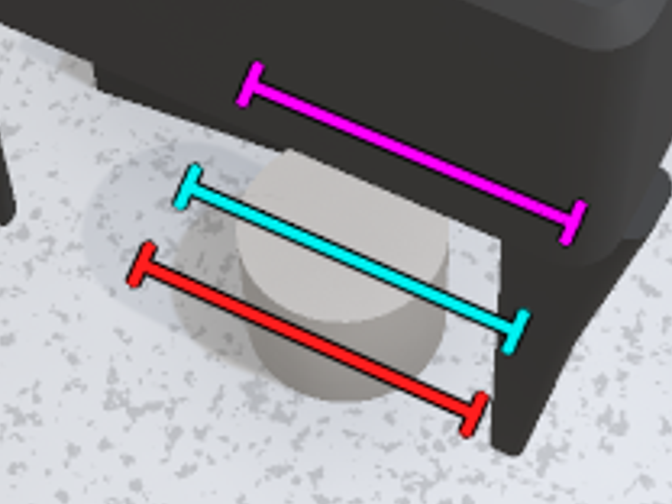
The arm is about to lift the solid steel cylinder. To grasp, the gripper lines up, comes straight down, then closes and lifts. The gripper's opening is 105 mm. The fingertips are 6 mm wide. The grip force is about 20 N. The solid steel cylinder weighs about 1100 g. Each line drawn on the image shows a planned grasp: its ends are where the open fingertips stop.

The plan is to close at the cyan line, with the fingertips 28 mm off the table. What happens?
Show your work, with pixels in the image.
Open fingertips: (187, 186) and (515, 331)
Way in: clear.
The fingers overlap it by 22 mm from their tips.
Width at the pads: 58 mm
Once gripped, the pads press on it about 5° from head-on.
Weight: about 1100 g
Center of mass: (344, 270), 4 mm horizontally from the middle of where it's gripped
The pads can hold that.
Answer: It's held firmly, and lifts cleanly.
